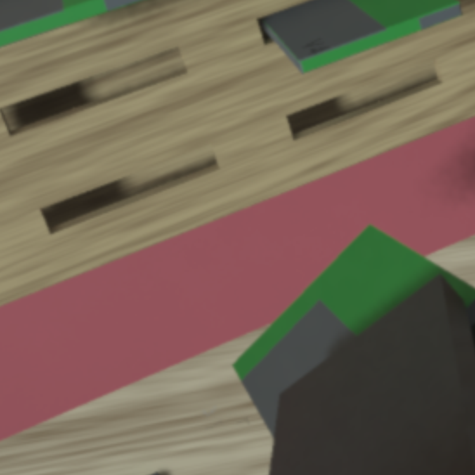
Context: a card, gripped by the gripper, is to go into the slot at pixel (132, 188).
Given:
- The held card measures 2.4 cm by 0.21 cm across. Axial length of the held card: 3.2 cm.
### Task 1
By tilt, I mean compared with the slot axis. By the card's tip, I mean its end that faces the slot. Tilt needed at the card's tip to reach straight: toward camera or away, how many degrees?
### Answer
Toward, 13.9°
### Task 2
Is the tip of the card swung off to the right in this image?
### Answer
No.
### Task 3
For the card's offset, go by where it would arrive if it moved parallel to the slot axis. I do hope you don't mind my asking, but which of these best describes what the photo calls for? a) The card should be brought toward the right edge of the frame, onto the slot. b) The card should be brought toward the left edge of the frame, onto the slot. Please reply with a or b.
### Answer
b
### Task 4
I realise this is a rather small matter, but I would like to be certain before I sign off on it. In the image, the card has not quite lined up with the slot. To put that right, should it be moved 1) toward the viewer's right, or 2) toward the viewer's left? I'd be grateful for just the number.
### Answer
2
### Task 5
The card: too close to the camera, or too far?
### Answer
Too far
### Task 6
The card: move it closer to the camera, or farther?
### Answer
Closer
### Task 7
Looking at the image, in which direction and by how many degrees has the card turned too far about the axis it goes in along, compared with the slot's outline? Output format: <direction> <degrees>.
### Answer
counterclockwise 21.6
